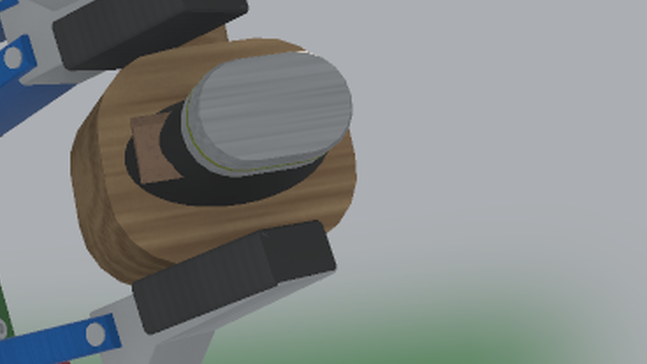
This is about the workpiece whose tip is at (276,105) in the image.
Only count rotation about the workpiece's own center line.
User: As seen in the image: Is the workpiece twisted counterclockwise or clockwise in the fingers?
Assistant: clockwise

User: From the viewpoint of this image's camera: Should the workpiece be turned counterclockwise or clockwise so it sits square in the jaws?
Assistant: counterclockwise

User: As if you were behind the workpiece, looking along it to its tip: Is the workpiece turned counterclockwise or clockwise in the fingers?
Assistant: counterclockwise
